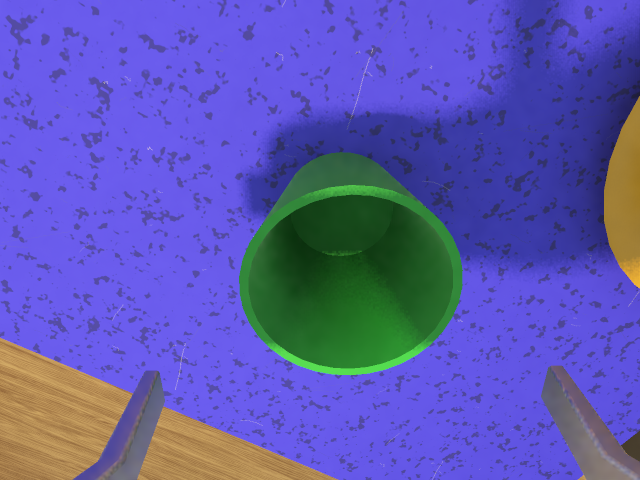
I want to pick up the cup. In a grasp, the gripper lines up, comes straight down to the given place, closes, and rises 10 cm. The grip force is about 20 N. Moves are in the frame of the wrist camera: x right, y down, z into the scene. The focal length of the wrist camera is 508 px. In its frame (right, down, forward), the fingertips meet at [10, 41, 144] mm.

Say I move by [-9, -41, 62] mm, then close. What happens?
It's held firmly, and lifts cleanly.

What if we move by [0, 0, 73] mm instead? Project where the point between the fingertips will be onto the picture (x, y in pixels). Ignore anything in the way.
[342, 335]

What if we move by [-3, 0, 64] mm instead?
[335, 340]

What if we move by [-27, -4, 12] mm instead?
[263, 359]

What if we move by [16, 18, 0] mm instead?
[409, 449]

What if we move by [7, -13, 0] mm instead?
[376, 338]

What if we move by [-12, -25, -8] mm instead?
[310, 298]

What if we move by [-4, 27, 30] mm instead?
[336, 438]

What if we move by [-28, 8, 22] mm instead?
[263, 390]
